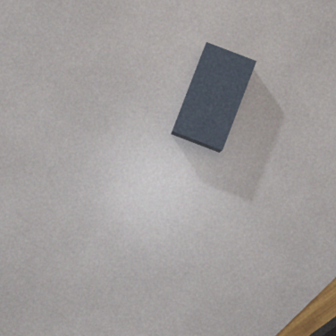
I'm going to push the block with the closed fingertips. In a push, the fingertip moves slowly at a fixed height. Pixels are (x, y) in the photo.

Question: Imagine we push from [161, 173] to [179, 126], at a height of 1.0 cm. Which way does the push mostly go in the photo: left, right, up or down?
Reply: up

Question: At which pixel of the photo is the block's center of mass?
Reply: [213, 98]

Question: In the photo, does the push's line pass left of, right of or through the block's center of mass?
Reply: Left of it

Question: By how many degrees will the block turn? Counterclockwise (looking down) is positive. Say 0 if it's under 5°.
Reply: -10
